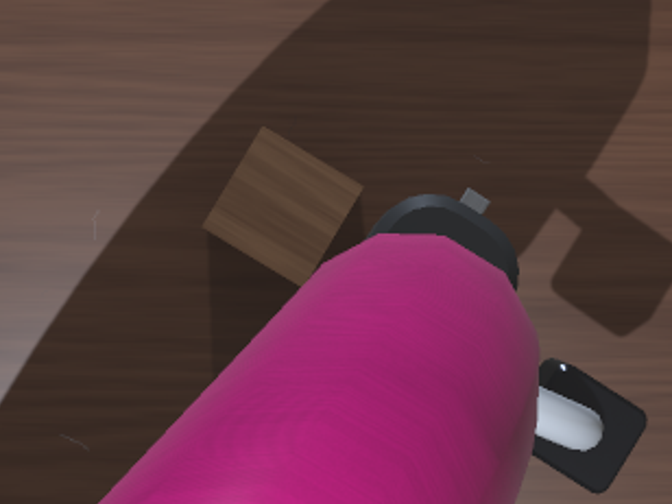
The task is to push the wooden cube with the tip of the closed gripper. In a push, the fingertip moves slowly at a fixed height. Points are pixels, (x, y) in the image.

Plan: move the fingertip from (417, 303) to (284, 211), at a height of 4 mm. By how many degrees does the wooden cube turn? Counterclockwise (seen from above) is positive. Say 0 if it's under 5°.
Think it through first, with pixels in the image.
In the image, it goes mostly left.
The center of mass is at (283, 209).
The push's line passes through the center of mass.
Pushing left, through the center of mass, slides it with almost no turn.
Answer: 0
